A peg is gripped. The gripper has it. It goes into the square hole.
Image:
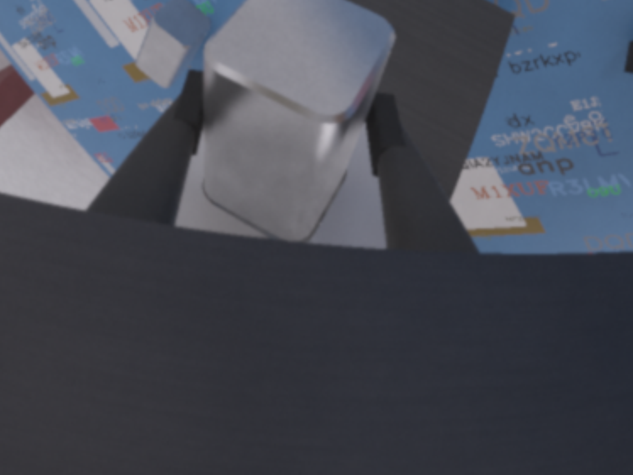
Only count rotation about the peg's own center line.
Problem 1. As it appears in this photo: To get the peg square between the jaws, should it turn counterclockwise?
yes
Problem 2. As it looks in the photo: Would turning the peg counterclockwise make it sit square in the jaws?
yes
